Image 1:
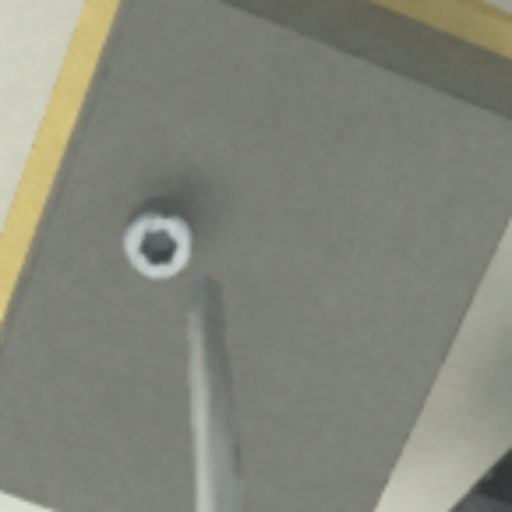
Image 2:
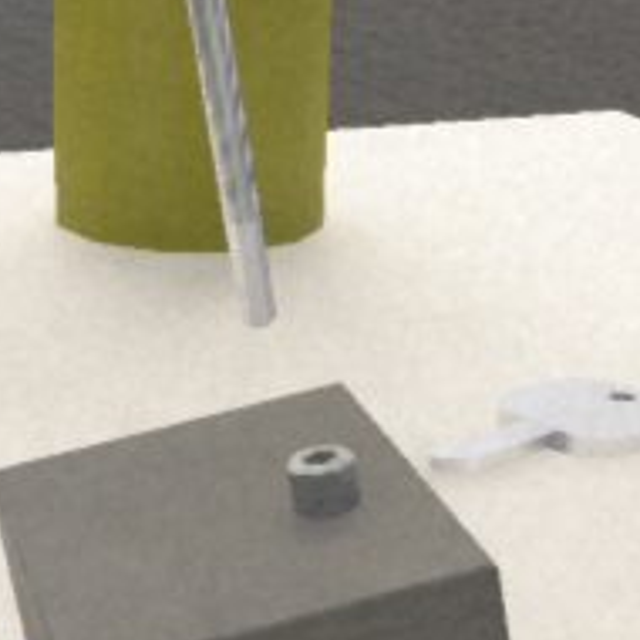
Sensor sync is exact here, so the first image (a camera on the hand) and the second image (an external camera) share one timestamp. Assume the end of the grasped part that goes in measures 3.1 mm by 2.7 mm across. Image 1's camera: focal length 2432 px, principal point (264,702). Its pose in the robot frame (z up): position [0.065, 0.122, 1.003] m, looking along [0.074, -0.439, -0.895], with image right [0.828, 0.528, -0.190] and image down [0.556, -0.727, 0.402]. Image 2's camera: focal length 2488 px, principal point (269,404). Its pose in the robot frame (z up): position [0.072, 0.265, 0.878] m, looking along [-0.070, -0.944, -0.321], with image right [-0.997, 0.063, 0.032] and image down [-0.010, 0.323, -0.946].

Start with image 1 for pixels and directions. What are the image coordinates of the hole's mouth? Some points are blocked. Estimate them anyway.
(158,248)
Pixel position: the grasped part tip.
(205,293)
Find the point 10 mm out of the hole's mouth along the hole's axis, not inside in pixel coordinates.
(154,286)
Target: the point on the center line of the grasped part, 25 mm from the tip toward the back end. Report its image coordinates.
(211,379)
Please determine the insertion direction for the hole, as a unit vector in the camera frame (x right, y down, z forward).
[0.00, -0.48, 0.88]
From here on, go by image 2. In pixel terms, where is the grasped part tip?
(259,321)
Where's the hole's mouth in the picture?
(318,457)
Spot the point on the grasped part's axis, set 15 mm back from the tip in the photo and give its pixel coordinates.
(233,163)
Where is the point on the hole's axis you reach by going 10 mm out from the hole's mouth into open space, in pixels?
(300,355)
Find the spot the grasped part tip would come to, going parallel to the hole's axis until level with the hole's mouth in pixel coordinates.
(288,477)
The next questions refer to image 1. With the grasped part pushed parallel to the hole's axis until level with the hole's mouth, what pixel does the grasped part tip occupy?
(208,234)
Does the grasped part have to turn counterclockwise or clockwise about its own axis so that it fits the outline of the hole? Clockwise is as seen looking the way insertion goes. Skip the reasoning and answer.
Clockwise
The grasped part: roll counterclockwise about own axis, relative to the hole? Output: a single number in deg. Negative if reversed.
23
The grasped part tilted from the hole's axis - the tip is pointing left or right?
Left
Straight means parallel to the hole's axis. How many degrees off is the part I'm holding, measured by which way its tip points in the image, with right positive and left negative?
-2°
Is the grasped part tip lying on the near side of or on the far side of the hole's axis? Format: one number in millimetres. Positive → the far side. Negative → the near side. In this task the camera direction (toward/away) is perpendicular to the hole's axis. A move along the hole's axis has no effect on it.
-2
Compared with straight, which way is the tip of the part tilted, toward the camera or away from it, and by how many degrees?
Away from the camera, 5°
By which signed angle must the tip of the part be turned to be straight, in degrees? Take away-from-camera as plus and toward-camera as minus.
-5°
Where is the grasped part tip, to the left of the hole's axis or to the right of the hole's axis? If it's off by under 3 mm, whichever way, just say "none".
Right
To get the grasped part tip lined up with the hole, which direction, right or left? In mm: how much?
4 mm left
